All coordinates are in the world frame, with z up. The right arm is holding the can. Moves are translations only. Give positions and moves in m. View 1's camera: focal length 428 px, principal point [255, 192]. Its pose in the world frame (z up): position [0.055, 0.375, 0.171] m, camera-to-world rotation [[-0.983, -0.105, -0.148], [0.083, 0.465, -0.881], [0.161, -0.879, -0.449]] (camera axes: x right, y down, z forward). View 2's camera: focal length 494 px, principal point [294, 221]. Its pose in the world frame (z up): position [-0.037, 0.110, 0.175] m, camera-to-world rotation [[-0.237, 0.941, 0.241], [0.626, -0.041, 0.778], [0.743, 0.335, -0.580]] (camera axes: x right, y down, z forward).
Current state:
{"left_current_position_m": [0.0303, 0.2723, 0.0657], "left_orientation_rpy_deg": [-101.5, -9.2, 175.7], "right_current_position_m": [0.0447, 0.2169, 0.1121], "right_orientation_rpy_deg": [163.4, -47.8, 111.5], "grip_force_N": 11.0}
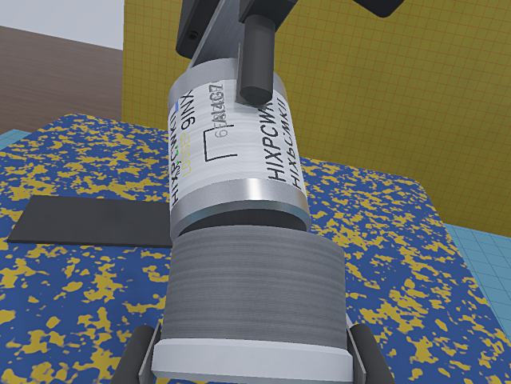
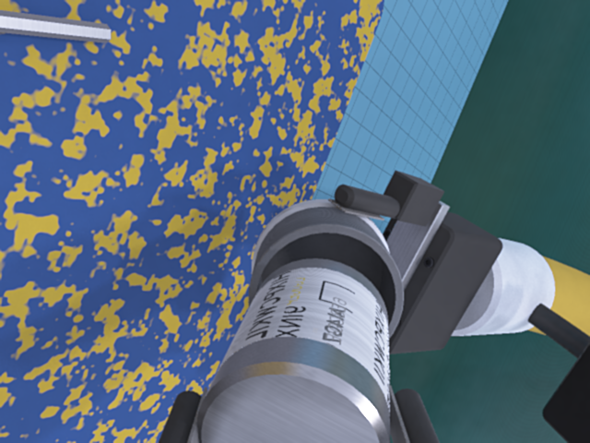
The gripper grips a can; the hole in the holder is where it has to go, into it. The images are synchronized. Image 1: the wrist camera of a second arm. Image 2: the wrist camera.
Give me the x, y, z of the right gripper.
[0.0447, 0.2169, 0.1121]
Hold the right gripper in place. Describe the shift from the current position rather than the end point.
[0.0000, 0.0000, 0.0000]
